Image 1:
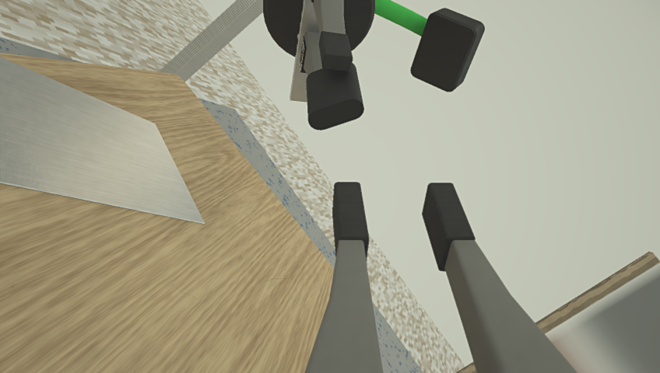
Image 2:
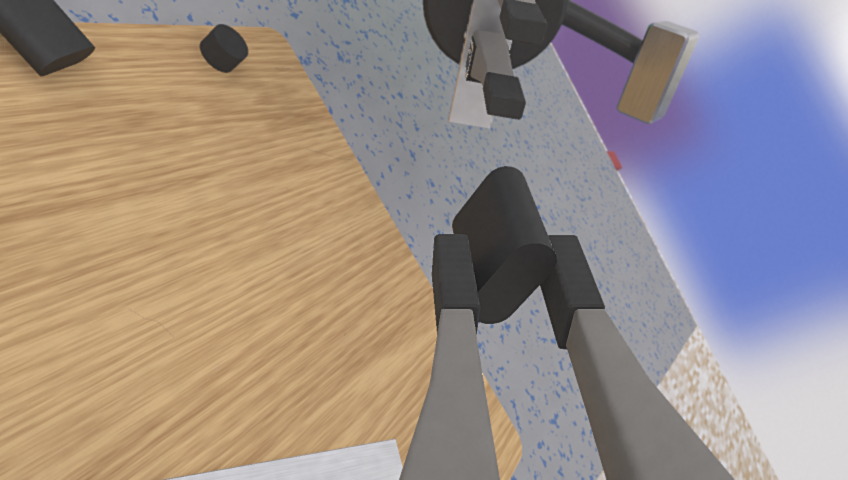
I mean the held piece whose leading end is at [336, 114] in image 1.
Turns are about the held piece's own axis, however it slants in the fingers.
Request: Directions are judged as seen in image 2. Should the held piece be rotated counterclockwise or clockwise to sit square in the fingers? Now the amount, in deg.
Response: counterclockwise, 30°
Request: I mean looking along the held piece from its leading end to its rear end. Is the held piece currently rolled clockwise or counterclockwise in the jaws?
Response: counterclockwise
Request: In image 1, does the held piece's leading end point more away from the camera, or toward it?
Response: toward
